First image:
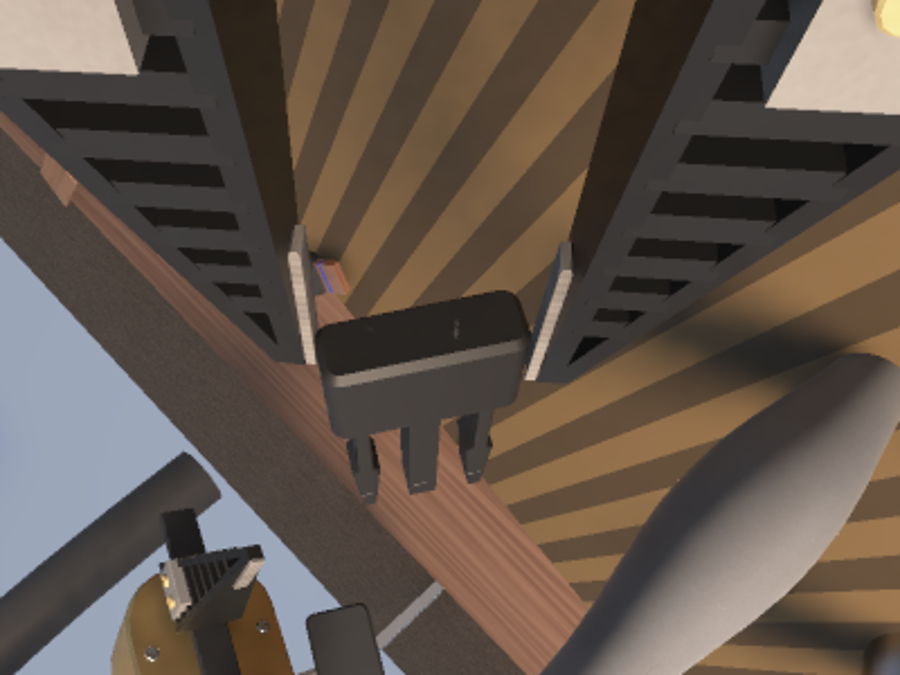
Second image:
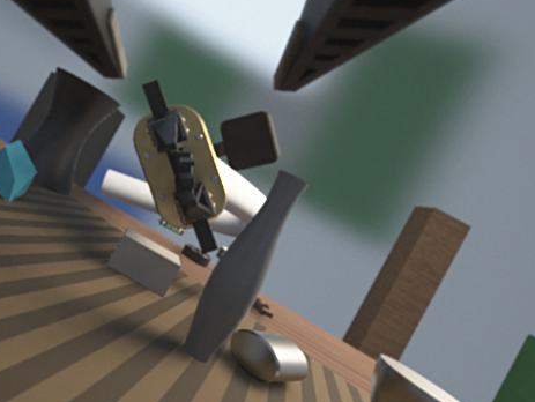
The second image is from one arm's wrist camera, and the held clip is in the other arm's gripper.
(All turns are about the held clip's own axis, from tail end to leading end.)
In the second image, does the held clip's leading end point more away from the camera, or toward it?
Toward
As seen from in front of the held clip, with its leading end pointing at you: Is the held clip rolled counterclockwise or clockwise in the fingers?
Clockwise
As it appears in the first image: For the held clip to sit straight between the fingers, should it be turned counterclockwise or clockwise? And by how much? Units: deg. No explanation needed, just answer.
Clockwise, 17°
